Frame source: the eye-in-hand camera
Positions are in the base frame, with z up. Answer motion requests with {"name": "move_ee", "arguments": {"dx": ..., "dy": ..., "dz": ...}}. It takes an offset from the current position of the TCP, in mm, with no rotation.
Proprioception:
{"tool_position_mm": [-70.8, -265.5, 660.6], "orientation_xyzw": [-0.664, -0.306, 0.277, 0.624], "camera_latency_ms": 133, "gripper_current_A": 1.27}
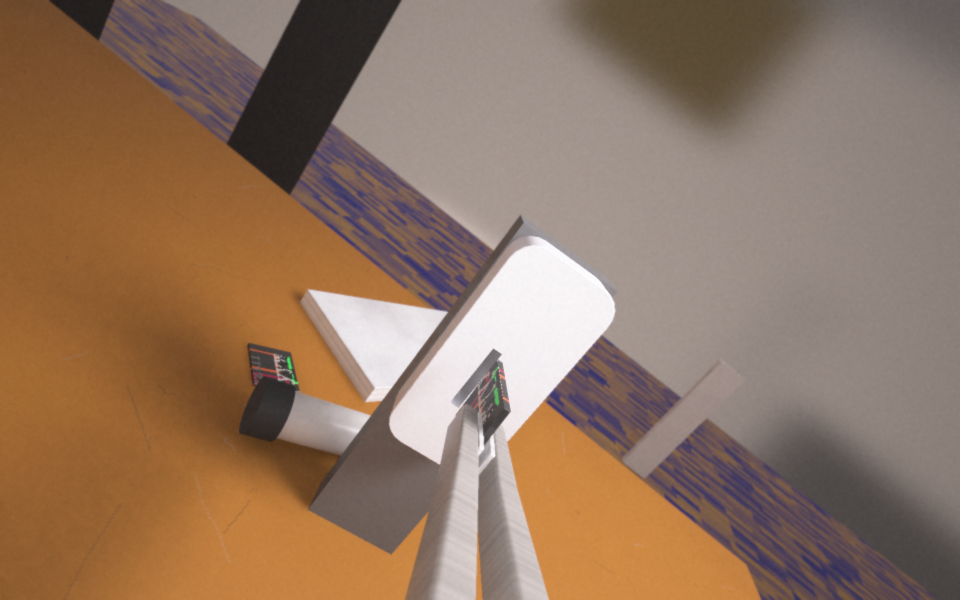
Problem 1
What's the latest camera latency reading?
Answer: 133 ms
